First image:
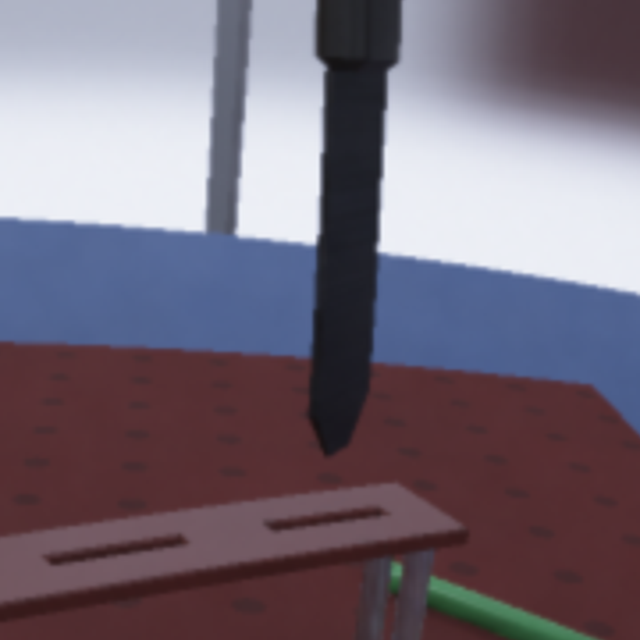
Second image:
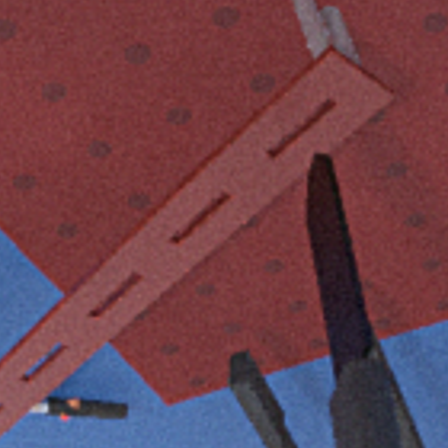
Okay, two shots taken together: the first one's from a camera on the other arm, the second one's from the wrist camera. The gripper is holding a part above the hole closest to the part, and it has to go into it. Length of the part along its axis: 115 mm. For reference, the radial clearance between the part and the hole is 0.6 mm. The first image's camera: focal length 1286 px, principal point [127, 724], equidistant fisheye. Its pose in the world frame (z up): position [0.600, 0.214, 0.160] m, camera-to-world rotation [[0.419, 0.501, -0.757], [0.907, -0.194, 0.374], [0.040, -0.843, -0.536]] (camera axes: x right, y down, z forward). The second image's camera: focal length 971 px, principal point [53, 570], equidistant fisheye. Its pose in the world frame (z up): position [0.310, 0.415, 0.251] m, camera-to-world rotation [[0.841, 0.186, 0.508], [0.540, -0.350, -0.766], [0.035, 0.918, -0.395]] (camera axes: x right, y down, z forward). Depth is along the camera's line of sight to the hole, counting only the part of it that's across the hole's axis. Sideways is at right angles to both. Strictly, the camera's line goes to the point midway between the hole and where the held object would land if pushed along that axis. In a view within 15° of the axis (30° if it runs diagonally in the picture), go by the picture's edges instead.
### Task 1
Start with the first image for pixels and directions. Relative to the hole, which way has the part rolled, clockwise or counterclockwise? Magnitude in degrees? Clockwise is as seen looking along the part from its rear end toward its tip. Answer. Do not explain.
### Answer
33 deg counterclockwise
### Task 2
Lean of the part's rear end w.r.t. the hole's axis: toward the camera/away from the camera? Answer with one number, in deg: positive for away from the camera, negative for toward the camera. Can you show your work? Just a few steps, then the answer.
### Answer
If it were straight, the part would be seen about 71° from end-on
It's seen about 72° from end-on
Its rear end leans 72 - 71 = 1° away from the camera, so its tip points toward the camera
Answer: 1
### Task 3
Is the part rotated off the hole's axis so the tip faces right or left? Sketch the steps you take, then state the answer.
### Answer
Tip at [336, 450]
50 mm back along its center line: [355, 133]
If it were straight, that would be at [369, 135]
The difference has a component of 14.3 px left
At about 6.86 px/mm, that's 14.3 / 6.86 = 2.1 mm
Its rear end leans asin(2.1 / 50) = 2° that way, so its tip points right
Answer: Right
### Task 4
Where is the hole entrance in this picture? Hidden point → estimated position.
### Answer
[327, 518]
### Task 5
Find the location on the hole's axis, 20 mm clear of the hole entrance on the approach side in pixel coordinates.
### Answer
[341, 401]
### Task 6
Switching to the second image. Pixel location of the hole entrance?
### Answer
[301, 130]
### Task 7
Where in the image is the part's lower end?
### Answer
[312, 164]
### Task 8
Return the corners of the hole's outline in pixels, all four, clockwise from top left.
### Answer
[266, 154], [329, 99], [337, 105], [274, 160]
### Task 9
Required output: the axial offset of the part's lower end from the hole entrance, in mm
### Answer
11.7
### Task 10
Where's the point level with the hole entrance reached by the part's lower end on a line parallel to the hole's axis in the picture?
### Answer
[302, 130]
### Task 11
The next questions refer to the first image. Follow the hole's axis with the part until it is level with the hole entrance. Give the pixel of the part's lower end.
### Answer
[329, 518]
